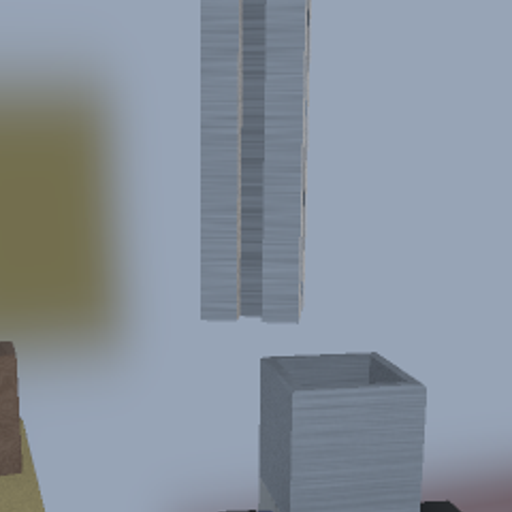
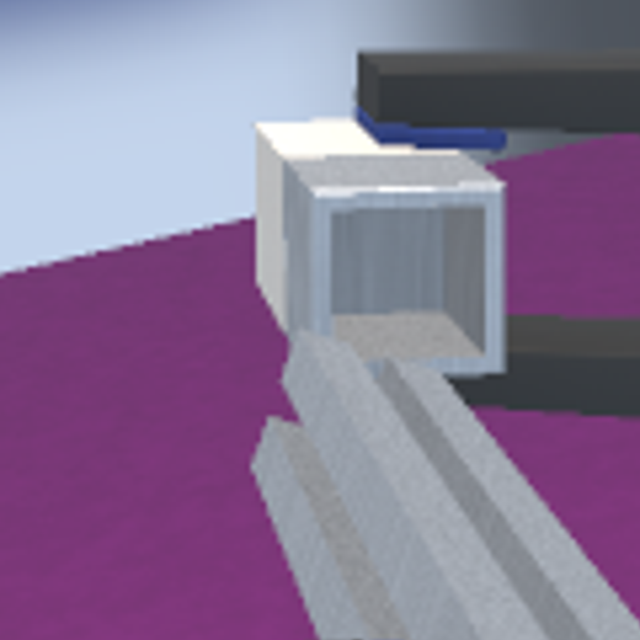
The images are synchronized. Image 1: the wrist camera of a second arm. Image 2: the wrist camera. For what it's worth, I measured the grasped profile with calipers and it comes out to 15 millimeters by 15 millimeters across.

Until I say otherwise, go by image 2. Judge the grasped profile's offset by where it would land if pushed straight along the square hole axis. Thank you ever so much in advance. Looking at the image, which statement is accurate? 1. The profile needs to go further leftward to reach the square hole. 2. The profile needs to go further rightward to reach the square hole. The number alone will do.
2
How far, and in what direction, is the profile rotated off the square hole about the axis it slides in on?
19 degrees clockwise
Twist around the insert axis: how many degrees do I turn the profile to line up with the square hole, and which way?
19°, counterclockwise
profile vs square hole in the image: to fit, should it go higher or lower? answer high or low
high
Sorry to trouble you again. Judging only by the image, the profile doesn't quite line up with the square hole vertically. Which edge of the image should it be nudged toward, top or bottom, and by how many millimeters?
Top, 11.9 mm
